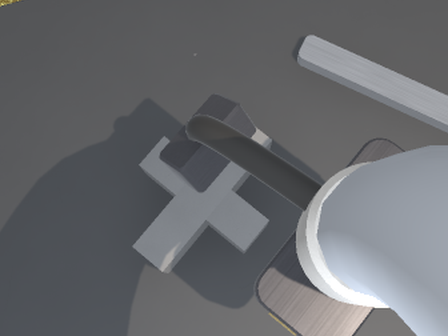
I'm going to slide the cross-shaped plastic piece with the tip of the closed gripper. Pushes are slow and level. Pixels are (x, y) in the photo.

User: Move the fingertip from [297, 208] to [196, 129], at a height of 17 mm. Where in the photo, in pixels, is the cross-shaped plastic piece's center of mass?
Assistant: [204, 196]

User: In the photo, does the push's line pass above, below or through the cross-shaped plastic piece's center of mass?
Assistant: Above it

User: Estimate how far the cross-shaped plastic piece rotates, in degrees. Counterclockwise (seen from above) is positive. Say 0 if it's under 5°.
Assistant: 47
